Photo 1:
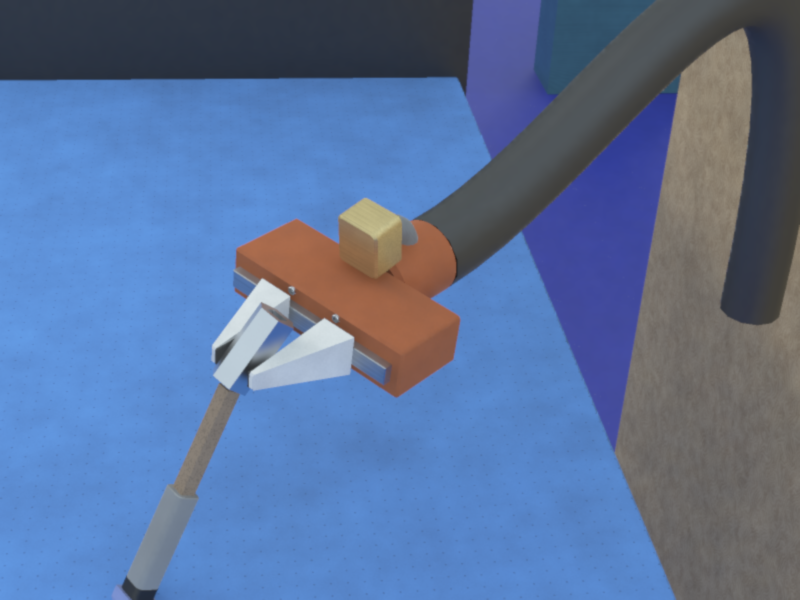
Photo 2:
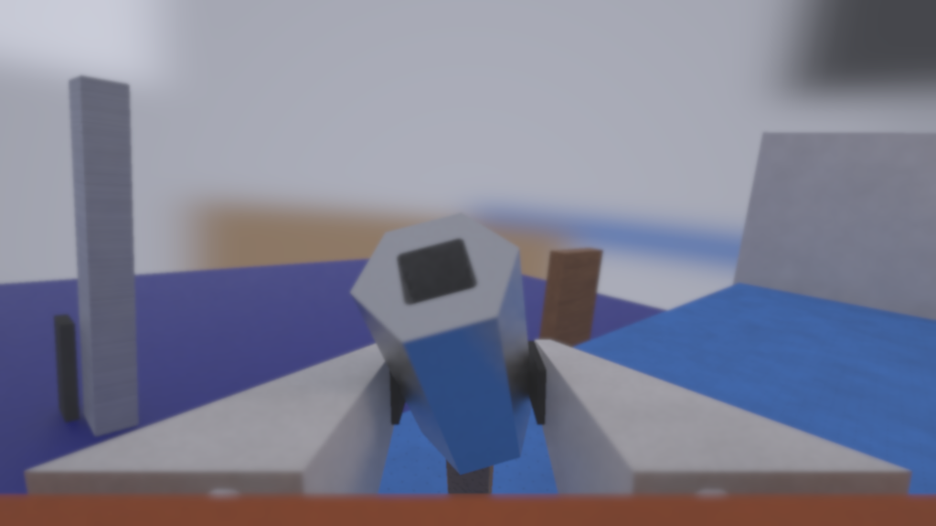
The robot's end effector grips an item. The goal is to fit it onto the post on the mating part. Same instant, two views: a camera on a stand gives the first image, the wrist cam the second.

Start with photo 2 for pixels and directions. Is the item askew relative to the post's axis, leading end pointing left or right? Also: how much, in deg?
Right, 8°
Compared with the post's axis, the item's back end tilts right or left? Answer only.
Left
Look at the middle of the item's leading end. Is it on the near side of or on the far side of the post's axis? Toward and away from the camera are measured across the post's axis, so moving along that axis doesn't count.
Far side
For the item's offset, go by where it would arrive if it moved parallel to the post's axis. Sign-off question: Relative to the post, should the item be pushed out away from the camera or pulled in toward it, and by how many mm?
In toward the camera, 1.1 mm
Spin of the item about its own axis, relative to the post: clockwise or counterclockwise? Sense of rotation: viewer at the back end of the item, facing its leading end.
Counterclockwise
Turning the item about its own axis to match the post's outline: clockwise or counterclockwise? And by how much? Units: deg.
Clockwise, 23°
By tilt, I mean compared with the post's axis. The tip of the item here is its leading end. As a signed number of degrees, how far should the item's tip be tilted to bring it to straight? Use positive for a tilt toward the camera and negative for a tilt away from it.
+8°
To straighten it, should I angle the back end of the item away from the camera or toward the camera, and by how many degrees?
Away from the camera, 8 degrees
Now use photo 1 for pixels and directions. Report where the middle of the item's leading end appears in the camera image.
(228, 382)
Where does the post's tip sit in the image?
(229, 387)
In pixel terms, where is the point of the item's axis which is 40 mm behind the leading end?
(271, 323)
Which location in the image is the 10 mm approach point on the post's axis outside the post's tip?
(237, 371)
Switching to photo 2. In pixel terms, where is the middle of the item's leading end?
(477, 417)
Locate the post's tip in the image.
(471, 428)
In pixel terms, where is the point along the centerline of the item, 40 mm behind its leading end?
(442, 295)
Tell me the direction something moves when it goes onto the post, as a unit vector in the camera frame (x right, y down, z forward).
[0.00, 0.78, 0.63]
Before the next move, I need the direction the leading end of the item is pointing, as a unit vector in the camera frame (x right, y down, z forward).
[0.14, 0.68, 0.72]
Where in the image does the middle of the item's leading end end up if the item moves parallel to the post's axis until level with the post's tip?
(477, 424)
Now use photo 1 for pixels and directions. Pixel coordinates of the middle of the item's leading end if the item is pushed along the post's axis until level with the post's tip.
(226, 386)
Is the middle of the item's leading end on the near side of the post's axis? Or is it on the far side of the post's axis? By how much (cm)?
Near side, 0.01 cm
